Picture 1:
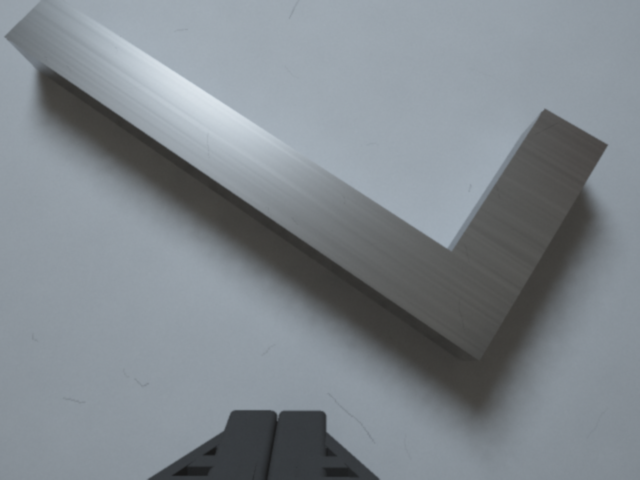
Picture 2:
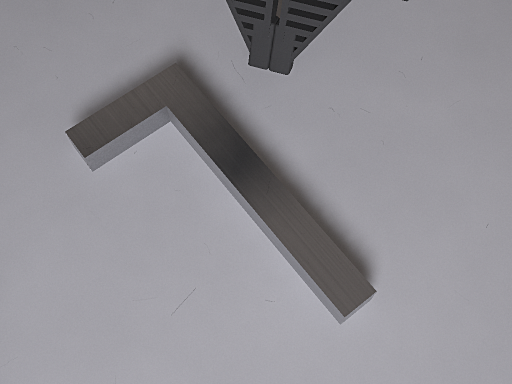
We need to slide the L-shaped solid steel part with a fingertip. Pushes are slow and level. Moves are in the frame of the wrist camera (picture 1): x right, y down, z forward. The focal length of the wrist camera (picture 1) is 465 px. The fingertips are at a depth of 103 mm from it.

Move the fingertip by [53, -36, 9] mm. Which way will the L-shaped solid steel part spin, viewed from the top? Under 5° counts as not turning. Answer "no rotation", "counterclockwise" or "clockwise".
counterclockwise
